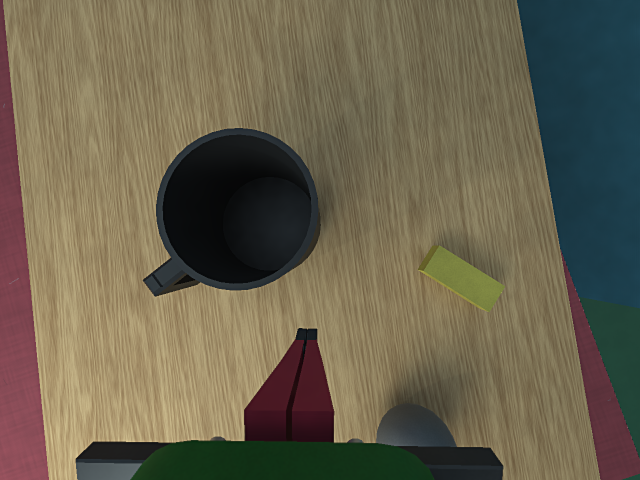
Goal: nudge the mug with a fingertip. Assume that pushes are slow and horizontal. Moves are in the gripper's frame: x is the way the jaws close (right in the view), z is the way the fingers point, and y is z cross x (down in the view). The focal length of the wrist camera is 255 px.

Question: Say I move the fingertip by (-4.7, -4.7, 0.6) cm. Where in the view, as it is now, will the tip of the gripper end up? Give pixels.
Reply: (225, 259)

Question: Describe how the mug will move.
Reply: It slides, and turns clockwise by about 20° (seen from above).
